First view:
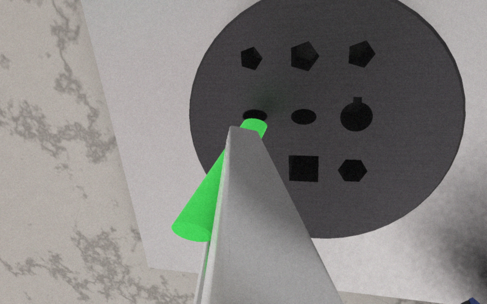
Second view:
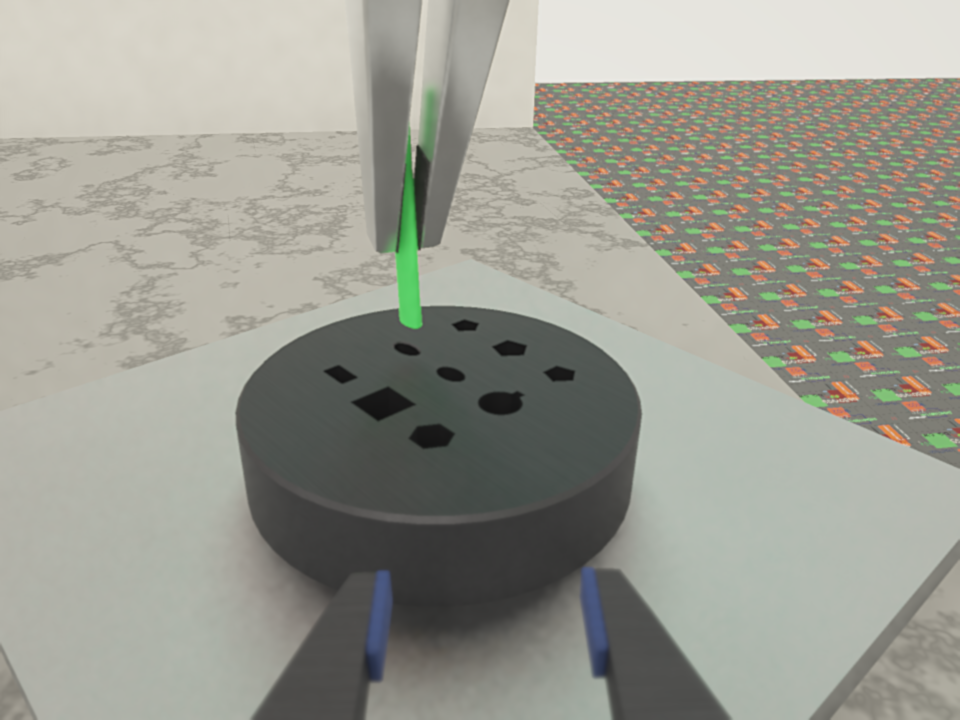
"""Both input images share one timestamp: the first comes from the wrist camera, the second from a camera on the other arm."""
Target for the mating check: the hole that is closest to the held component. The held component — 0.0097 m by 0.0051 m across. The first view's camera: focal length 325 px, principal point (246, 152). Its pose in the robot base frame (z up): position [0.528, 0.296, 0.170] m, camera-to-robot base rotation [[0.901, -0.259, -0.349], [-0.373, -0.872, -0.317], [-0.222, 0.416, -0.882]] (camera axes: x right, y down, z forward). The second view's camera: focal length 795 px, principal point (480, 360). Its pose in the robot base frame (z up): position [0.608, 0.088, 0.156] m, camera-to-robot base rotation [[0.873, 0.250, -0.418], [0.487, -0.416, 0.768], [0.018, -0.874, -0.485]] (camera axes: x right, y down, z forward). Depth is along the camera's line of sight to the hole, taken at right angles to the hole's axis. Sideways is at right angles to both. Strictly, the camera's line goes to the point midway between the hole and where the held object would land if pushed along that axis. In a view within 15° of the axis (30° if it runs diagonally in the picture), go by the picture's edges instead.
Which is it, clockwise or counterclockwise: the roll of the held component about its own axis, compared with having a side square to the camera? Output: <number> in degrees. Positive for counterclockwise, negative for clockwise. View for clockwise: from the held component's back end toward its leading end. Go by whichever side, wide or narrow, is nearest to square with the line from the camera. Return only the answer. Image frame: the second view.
28

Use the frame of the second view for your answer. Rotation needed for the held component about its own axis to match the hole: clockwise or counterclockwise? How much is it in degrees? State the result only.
counterclockwise, 9 degrees

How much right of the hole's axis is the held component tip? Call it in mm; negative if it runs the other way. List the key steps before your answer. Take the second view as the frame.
Leading end at (410, 323), hole at (406, 348)
Gap along the axis ≈ 9.5 mm
Pushed straight in, it lands at (411, 351)
Its miss has a component of 4.8 px right
Scale that way ≈ 3.31 px/mm
Offset = 4.8 / 3.31 = 1.5 mm
Answer: 1.5

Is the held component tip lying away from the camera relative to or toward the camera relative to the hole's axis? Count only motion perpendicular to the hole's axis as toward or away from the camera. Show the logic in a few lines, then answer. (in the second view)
The second view: leading end at (410, 323), hole at (406, 348)
The first view: leading end at (255, 124), hole at (254, 116)
Let g be the gap along the axis, d the offset away from the second view's camera, and s the offset to the right in the second view
s ≈ 1.5 mm
In the second view it looks 7.5 mm out along the axis: 0.88 g + 0.47 d = 7.5
In the first view it looks 1.9 mm across the axis (right is positive): -1.0 d + 0.06 s = 1.9
Solving: g = 9.5 mm, d = -1.8 mm
Answer: toward

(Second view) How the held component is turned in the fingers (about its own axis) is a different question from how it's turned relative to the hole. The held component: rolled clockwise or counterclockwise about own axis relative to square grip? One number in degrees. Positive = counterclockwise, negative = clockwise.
10

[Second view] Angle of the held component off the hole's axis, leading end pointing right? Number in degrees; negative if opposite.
2
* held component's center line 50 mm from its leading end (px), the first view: (214, 193)
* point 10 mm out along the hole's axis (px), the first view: (249, 124)
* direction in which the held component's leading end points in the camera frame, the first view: [0.24, -0.44, 0.87]
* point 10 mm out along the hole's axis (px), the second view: (405, 318)
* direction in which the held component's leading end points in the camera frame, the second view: [0.02, 0.87, 0.49]
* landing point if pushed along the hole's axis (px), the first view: (259, 116)

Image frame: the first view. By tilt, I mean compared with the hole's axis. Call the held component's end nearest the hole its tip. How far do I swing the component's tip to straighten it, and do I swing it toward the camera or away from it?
2°, away from the camera
